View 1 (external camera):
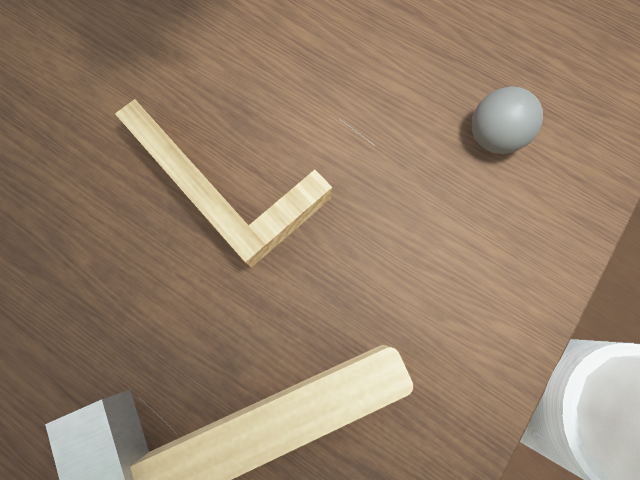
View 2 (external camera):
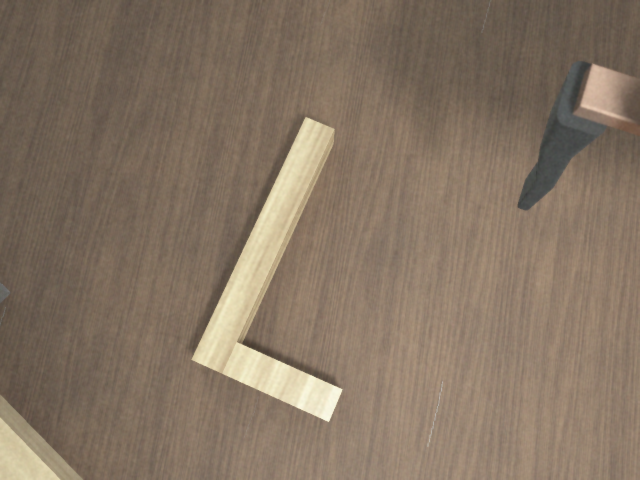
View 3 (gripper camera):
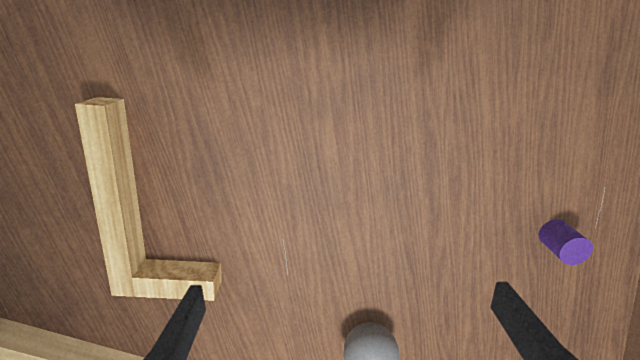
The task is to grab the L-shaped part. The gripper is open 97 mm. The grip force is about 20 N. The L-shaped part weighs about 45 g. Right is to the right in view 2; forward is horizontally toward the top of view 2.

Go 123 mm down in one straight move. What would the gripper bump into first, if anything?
Nothing
